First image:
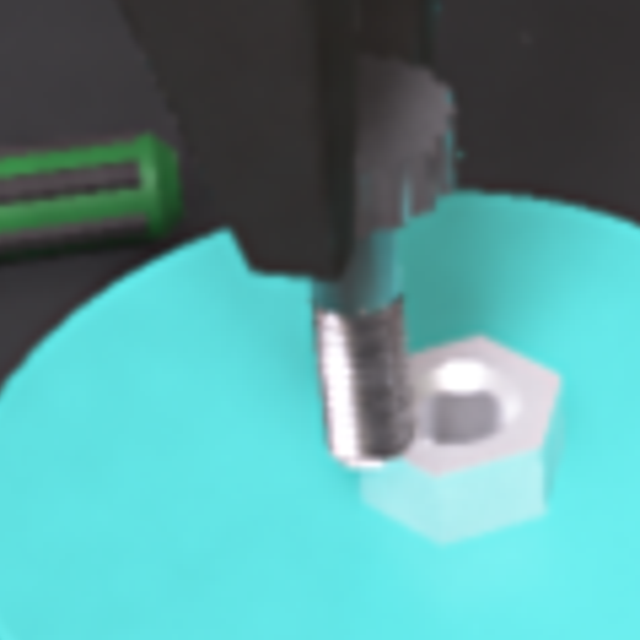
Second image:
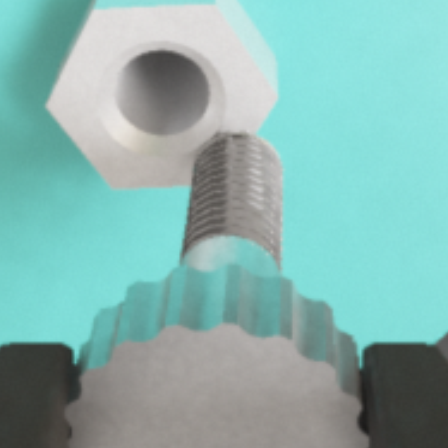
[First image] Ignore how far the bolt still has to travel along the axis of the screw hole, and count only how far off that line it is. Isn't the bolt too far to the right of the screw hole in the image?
No
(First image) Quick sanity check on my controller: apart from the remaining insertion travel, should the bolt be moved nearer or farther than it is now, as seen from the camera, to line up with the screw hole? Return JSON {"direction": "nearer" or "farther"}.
{"direction": "farther"}
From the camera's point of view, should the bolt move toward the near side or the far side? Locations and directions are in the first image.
Toward the far side.
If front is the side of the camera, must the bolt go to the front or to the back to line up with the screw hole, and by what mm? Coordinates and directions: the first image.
To the back, 5.1 mm.
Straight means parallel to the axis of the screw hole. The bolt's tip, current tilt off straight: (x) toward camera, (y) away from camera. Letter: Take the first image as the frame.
x
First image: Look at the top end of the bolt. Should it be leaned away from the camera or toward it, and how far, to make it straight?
Toward the camera, 2 degrees
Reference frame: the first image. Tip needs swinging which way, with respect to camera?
Away from the camera.
